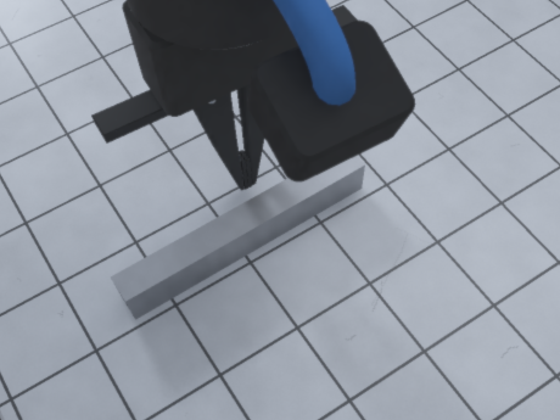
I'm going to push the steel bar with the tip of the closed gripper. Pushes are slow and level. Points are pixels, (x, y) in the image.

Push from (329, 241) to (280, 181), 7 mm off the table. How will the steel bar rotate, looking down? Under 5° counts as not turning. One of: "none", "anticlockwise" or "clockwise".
anticlockwise
